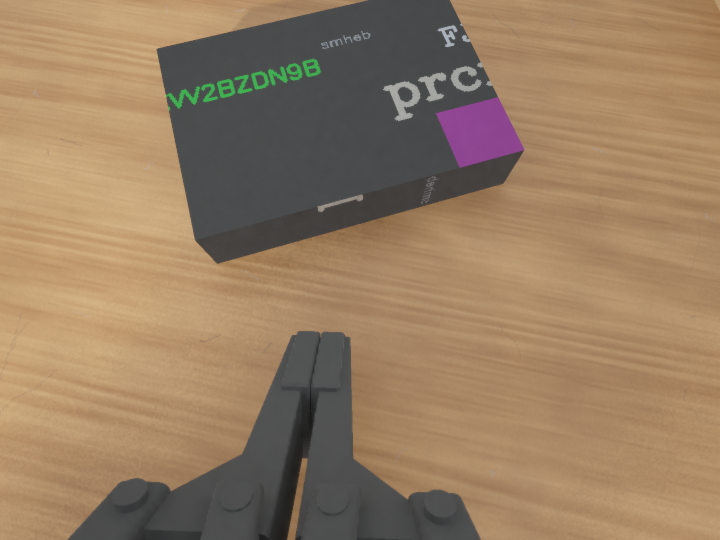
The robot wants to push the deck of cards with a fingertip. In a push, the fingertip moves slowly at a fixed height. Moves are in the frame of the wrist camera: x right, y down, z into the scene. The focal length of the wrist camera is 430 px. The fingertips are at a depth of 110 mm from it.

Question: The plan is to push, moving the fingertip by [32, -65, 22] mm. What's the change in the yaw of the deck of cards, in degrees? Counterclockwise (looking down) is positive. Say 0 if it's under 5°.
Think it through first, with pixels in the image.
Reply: The push goes from [321, 364] to [430, 136].
In the image, it goes mostly up.
The center of mass is at [334, 117]. Projected to the push's height, it's at [333, 109].
The push's line passes right of the center of mass.
Pushing up, right of the center of mass, turns it counterclockwise.
Answer: 25
